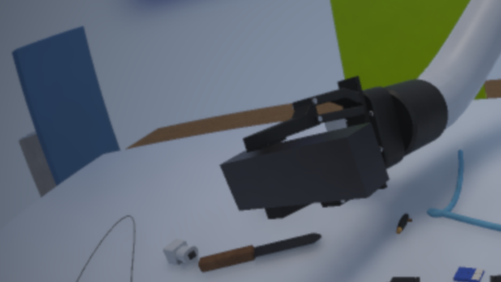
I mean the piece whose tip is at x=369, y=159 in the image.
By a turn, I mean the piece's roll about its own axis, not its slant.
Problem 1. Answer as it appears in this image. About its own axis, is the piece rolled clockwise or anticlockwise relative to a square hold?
Anticlockwise

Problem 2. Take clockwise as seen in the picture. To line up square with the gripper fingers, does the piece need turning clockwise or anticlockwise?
Clockwise
